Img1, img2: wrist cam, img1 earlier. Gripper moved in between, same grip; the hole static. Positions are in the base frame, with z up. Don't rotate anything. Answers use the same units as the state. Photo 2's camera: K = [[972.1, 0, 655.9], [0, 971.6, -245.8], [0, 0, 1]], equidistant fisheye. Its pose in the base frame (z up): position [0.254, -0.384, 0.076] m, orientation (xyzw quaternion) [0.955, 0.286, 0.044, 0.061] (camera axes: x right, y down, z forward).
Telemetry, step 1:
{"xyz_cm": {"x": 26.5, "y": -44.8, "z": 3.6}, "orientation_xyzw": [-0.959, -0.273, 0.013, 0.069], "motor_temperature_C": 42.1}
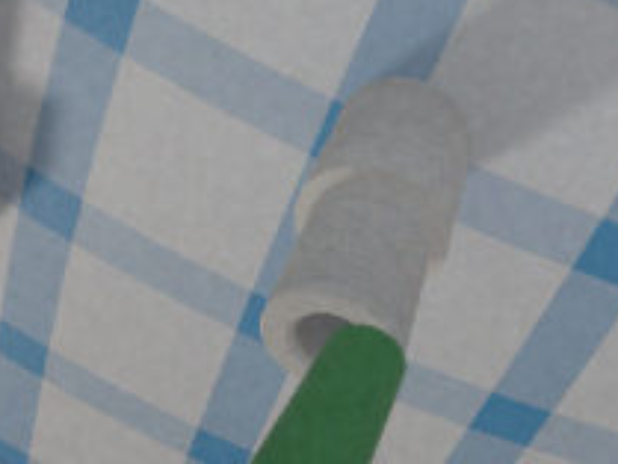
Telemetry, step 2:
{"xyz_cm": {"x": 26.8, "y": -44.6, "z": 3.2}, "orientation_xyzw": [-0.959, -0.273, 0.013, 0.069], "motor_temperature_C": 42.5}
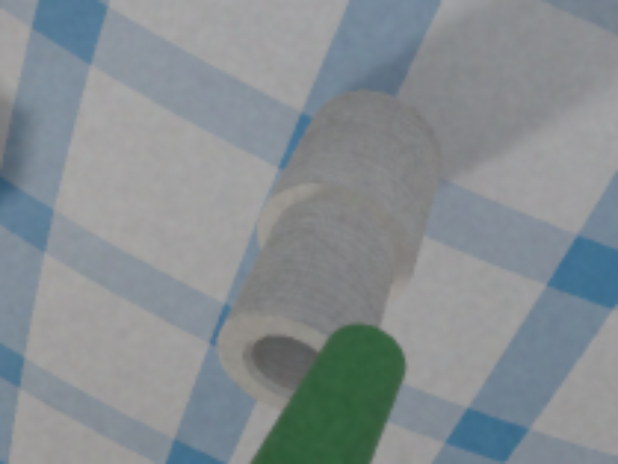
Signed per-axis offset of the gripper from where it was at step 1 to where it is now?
{"x": 0.3, "y": 0.2, "z": -0.4}

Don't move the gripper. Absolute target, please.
{"x": 26.8, "y": -44.6, "z": 3.2}
